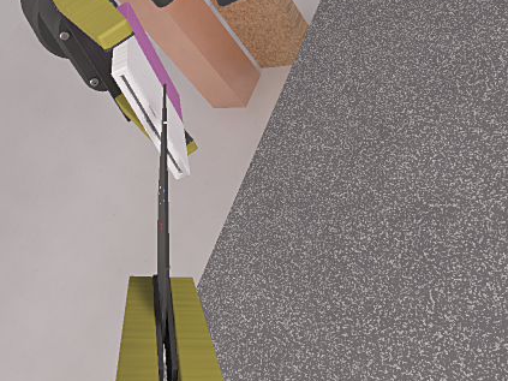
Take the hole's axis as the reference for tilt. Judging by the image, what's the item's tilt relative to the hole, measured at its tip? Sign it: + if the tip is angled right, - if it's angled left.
2°
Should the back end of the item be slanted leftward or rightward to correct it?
It should be slanted rightward.
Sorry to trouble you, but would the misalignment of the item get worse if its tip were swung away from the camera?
Yes
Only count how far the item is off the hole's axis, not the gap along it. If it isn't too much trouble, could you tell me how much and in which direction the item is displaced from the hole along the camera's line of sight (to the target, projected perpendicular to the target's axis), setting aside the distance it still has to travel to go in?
3.9 mm away from the camera
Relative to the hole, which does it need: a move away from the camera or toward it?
toward
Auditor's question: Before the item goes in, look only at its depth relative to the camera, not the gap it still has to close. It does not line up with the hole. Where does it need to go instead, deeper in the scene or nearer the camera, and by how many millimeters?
Nearer the camera, 3.9 mm
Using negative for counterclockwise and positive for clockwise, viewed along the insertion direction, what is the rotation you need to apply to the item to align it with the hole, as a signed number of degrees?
-27°
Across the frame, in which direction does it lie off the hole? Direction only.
right
